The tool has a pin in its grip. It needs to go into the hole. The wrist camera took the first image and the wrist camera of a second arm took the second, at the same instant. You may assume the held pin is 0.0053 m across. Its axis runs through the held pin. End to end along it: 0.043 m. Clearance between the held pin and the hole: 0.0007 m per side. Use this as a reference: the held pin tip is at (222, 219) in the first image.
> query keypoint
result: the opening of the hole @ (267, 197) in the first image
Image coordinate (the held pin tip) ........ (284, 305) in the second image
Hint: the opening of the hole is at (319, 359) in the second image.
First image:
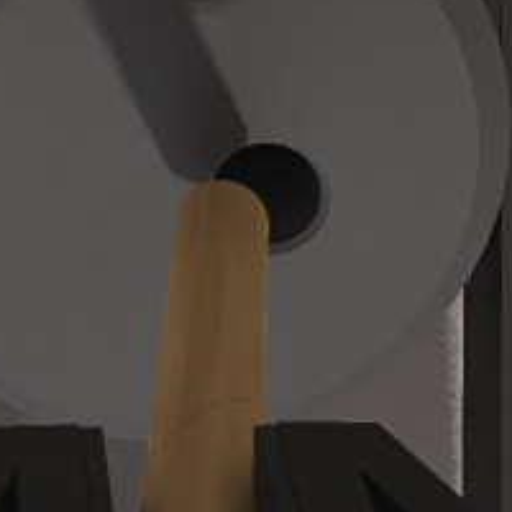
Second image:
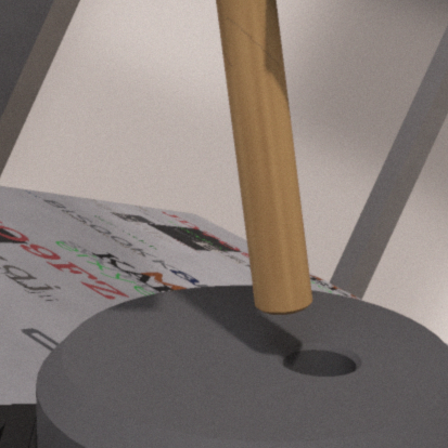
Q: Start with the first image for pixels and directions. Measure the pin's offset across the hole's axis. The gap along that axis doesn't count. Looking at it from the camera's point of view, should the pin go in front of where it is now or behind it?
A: behind

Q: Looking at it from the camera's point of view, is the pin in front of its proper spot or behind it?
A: front

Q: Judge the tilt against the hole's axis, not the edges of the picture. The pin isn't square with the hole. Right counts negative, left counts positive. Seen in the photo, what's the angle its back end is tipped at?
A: 7°

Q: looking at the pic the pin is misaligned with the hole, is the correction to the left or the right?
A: to the right
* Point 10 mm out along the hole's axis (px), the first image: (287, 277)
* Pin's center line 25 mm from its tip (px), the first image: (204, 463)
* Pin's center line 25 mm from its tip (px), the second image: (250, 37)
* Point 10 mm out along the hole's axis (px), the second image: (320, 253)
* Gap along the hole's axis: 4.7 mm
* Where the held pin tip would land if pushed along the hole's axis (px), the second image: (283, 354)
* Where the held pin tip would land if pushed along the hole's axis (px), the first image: (214, 184)

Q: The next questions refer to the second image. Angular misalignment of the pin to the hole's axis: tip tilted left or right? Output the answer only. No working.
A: Right

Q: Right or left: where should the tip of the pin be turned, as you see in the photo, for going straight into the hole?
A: left

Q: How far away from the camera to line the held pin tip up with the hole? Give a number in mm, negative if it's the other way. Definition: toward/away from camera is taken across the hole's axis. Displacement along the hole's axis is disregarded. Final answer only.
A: -0.5

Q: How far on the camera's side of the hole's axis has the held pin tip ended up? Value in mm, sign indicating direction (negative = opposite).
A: -0.5
